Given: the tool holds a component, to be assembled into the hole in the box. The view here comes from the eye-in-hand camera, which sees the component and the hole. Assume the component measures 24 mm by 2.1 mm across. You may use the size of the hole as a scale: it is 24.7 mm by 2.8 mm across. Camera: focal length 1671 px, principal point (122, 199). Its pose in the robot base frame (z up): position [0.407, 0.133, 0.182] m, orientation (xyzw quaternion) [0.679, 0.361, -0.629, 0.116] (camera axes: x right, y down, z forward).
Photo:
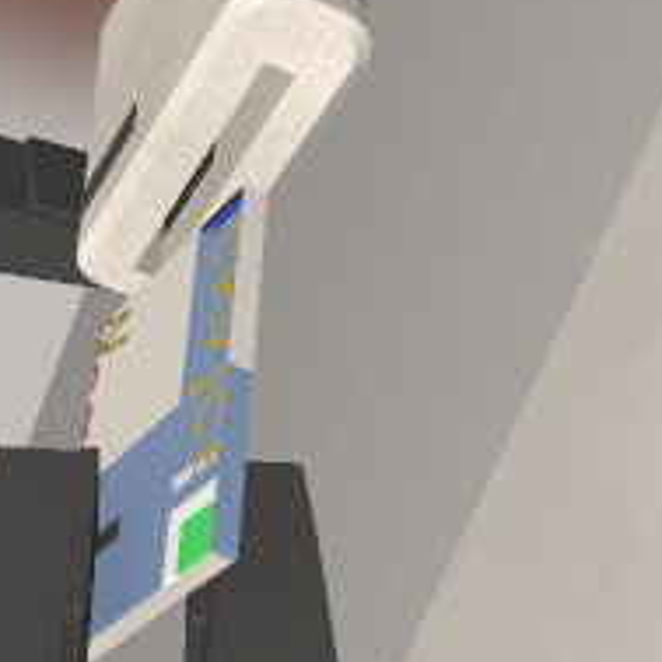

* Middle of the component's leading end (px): (178, 263)
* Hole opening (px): (210, 177)
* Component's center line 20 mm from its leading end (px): (153, 472)
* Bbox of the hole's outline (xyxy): [132, 62, 296, 280]
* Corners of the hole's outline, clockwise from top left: (264, 62), (296, 75), (161, 280), (132, 269)
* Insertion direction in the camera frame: [0.05, -0.64, 0.77]
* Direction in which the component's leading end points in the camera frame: [0.12, -0.76, 0.64]
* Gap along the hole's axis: 5.8 mm
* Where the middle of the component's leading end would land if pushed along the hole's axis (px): (180, 218)
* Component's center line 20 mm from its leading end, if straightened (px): (171, 444)
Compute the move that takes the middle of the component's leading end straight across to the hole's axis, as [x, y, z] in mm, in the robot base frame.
[0.0, 5.1, -0.6]
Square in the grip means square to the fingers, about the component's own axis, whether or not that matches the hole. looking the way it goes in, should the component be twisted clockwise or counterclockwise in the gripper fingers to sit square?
counterclockwise
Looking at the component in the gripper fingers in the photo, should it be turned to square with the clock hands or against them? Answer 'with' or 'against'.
against
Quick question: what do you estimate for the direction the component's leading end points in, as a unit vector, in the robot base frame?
[-0.98, 0.19, 0.00]
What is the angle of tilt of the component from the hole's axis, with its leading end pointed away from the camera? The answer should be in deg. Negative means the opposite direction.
-10
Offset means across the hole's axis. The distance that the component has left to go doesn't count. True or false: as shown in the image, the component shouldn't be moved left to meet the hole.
True
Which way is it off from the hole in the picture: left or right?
Left
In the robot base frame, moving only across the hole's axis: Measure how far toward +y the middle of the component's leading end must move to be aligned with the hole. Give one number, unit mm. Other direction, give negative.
+5.1
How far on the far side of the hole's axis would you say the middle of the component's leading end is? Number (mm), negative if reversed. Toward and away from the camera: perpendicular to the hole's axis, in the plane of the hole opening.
+4.6
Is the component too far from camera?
Yes
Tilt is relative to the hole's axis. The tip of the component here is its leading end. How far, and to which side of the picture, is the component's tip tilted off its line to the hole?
4° to the right
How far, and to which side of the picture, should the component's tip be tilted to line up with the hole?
4° to the left
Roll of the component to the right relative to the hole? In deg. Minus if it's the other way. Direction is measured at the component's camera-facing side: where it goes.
+5
